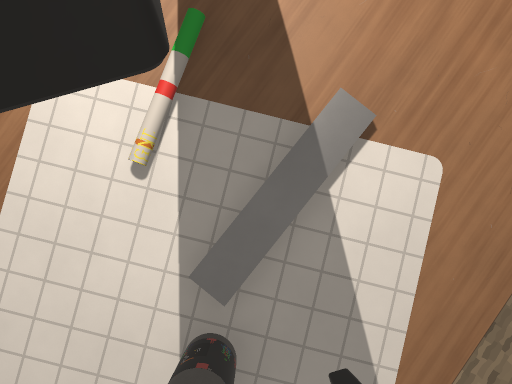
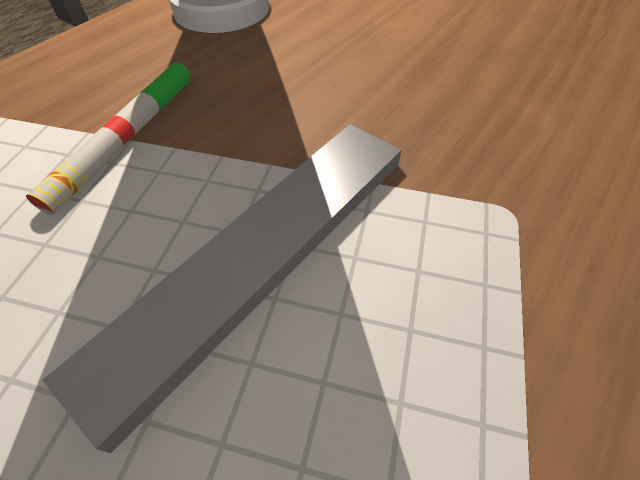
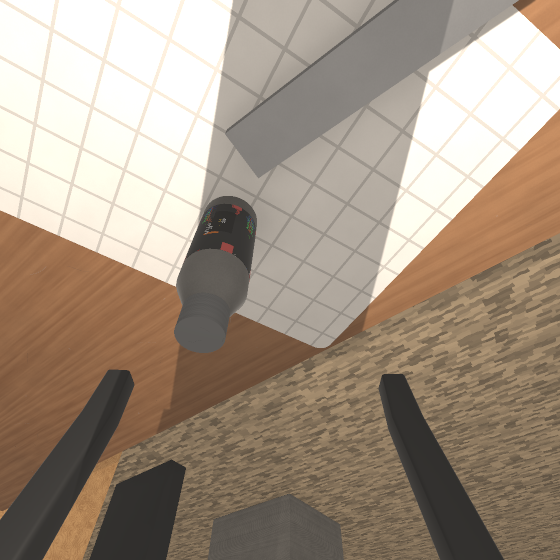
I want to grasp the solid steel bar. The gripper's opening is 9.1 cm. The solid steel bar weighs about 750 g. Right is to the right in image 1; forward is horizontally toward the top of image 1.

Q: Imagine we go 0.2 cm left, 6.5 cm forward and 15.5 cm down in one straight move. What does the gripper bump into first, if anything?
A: Nothing
